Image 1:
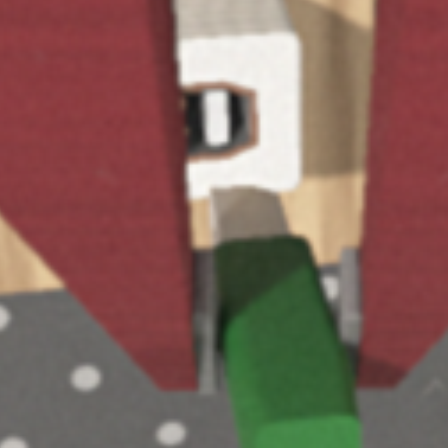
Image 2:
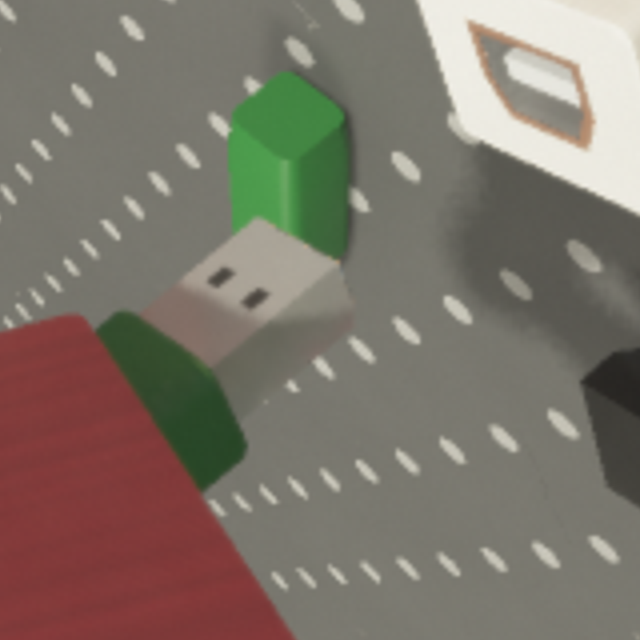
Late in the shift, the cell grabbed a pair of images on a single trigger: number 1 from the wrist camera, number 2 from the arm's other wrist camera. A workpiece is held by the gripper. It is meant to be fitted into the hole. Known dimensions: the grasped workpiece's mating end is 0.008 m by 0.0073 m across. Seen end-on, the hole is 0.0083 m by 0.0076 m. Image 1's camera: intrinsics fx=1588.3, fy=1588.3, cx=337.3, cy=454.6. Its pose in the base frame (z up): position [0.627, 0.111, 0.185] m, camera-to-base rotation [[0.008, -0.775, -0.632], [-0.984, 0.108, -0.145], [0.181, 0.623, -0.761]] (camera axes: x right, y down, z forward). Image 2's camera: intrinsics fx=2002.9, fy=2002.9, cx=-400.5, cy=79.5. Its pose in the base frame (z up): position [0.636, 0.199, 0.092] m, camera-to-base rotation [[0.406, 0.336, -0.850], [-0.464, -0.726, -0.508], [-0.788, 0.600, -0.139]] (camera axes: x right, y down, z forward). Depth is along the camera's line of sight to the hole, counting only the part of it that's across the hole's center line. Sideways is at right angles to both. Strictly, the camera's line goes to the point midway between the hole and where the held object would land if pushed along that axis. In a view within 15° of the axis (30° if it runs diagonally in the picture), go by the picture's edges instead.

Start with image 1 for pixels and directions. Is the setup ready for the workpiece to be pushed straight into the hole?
Yes. It's lined up and straight, so push it straight in.
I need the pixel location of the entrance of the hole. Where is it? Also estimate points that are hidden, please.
(218, 121)
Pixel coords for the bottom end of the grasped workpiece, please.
(244, 217)
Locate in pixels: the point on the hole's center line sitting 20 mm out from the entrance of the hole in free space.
(241, 209)
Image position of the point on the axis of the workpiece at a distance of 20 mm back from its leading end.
(272, 324)
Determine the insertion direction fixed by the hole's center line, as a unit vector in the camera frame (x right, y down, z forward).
[-0.18, -0.62, 0.76]
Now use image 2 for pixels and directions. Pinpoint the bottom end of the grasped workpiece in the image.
(313, 273)
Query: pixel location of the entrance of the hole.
(535, 87)
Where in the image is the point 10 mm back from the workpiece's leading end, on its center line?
(207, 360)
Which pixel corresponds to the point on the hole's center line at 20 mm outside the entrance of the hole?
(330, 257)
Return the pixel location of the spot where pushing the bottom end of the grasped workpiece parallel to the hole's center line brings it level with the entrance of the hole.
(535, 88)
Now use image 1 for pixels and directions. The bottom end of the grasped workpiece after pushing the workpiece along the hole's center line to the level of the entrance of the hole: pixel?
(219, 121)
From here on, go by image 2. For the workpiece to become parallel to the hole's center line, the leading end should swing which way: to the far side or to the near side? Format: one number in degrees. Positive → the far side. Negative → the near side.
0
